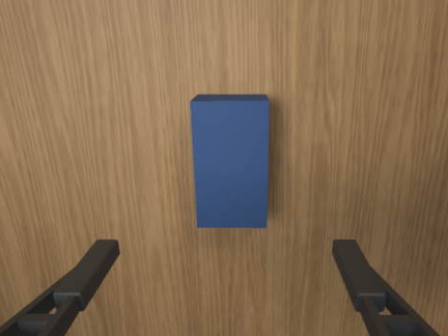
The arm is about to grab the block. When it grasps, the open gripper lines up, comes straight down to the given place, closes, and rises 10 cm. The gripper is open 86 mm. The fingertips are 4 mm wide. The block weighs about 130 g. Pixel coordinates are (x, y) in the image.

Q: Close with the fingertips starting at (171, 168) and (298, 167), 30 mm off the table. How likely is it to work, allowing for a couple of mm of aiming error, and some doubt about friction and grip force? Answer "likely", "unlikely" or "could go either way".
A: could go either way
